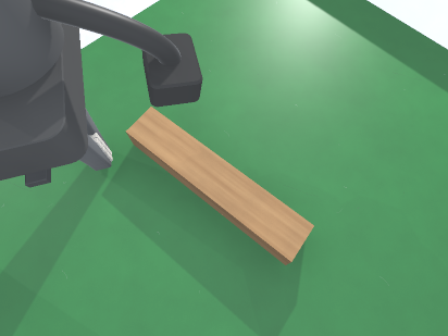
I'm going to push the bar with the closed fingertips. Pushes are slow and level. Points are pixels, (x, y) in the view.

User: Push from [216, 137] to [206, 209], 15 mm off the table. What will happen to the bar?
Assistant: It slides, and turns counterclockwise by about 20° (seen from above).
